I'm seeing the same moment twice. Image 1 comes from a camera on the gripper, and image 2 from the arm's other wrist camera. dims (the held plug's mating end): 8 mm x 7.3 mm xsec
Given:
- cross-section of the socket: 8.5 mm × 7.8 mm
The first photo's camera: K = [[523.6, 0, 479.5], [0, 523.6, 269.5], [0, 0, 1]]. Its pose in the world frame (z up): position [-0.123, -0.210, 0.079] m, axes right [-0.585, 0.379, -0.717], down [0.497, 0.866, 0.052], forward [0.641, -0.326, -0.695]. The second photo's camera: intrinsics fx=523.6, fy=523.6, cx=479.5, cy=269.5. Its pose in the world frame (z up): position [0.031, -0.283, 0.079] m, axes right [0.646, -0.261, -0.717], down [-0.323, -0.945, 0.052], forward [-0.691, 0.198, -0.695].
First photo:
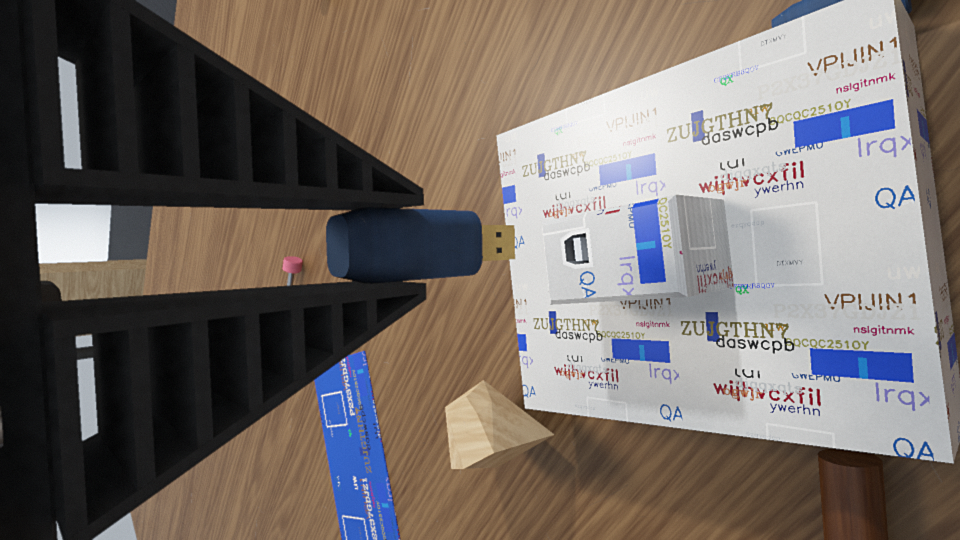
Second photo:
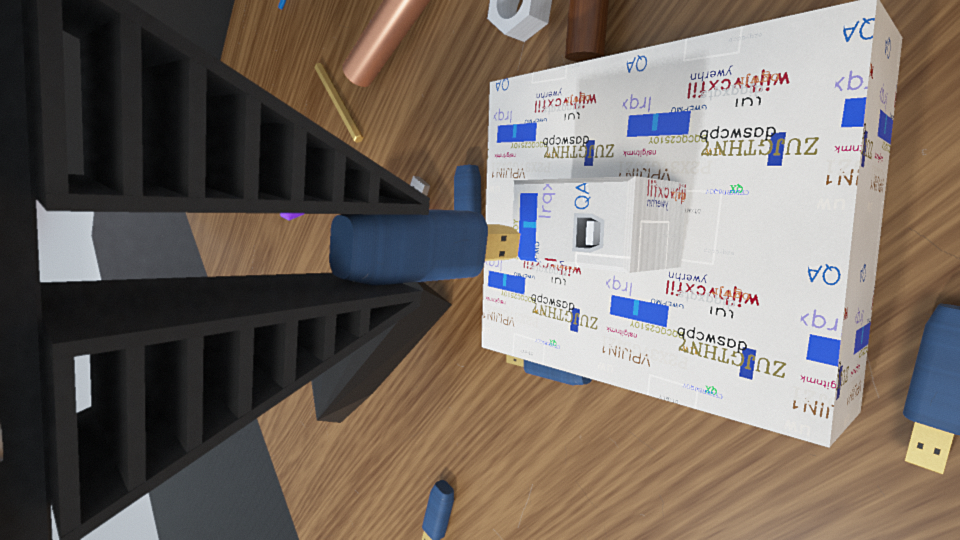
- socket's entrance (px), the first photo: [576, 249]
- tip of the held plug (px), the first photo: [504, 242]
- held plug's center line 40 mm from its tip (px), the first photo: [357, 245]
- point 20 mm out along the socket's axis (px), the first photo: [530, 251]
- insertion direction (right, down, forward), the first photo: [0.72, -0.05, 0.69]
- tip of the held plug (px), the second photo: [508, 242]
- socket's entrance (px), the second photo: [588, 233]
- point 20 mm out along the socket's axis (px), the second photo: [542, 233]
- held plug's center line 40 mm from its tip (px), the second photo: [360, 246]
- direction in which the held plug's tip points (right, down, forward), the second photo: [0.72, -0.05, 0.69]
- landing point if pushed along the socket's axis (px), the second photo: [583, 241]
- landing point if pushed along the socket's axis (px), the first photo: [579, 240]

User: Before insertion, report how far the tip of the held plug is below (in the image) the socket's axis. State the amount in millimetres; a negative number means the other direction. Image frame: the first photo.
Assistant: -2.4

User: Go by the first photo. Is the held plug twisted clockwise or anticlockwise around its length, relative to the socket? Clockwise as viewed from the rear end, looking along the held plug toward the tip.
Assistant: clockwise

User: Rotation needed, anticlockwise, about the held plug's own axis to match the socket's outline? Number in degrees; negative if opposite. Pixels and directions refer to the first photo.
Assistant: +7

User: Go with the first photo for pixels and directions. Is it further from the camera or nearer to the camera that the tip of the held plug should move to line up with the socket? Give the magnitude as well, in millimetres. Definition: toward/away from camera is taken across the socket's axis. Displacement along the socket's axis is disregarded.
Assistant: further, 1.2 mm

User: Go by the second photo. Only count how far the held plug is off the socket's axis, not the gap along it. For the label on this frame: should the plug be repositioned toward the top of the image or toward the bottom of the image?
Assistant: Top

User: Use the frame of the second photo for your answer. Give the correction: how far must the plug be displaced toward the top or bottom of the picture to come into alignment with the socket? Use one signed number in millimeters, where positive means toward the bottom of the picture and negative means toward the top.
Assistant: -2.2 mm
